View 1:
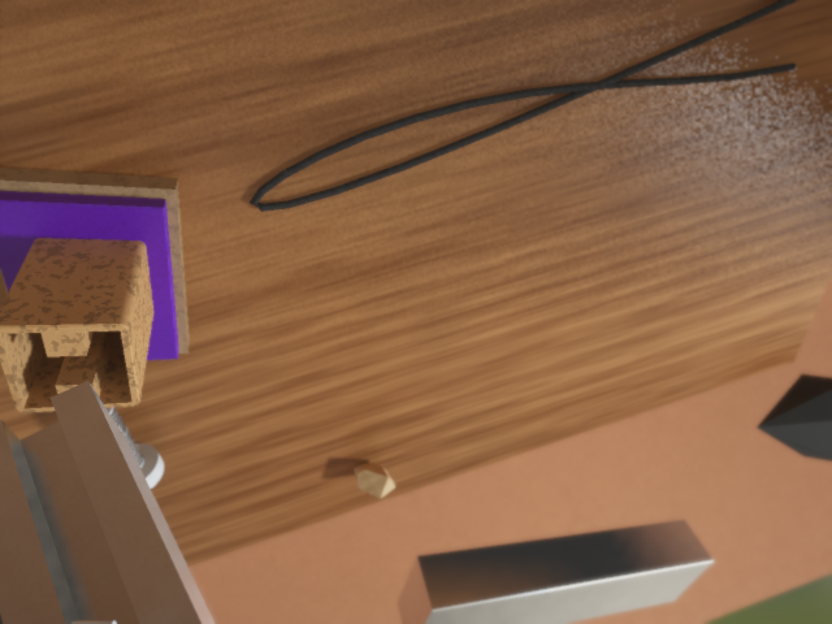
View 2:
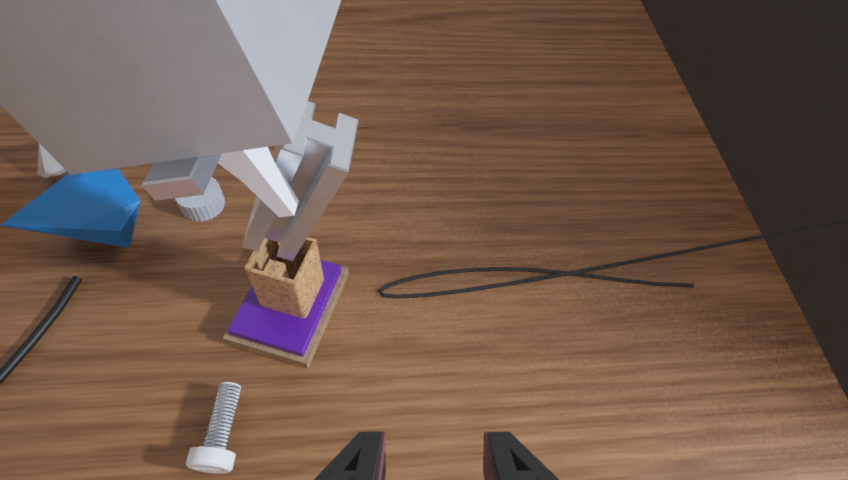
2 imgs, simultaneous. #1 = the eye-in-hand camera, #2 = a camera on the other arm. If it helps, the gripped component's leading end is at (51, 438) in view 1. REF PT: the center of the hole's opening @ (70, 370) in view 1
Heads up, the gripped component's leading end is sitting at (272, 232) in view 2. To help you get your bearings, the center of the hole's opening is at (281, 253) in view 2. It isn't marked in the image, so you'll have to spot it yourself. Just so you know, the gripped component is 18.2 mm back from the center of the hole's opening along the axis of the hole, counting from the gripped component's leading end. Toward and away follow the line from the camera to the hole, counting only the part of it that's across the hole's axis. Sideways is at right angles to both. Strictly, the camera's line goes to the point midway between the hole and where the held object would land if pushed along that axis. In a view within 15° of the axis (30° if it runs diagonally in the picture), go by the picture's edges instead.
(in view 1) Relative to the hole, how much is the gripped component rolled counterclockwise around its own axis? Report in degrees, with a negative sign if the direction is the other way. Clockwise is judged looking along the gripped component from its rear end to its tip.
+13

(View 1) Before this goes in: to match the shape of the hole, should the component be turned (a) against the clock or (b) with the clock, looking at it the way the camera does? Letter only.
b

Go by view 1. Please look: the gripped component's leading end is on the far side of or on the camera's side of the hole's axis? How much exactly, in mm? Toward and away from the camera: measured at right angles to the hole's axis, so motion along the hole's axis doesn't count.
far side, 1.0 mm
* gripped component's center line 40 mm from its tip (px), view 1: (118, 615)
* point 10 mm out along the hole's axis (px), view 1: (60, 404)
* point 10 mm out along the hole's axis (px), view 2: (277, 241)
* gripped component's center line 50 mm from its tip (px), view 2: (301, 174)
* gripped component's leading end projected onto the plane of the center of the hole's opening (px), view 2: (279, 255)
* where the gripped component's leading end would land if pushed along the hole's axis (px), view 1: (70, 374)
